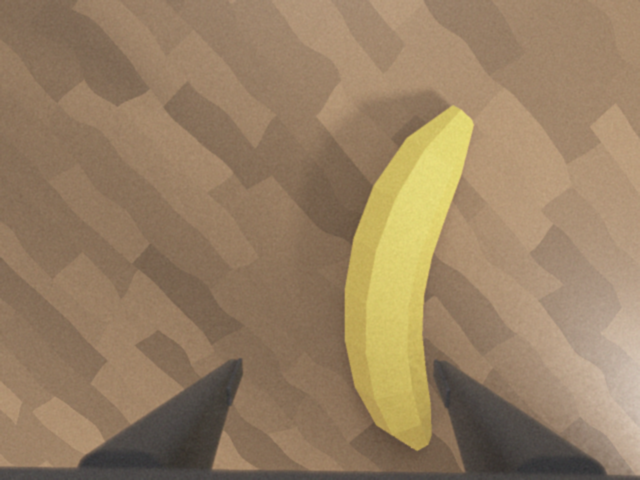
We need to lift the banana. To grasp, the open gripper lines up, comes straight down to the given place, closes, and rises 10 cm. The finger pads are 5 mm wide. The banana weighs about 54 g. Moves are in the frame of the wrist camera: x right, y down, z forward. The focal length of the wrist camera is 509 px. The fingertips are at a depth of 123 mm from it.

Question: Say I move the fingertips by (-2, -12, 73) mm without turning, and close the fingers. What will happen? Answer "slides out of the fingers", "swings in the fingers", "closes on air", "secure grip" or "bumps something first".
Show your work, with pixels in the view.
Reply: Open fingertips: (267, 287) and (386, 288)
Their height above the table: 5 mm
Way in: a finger hits the banana at (394, 305).
Answer: bumps something first
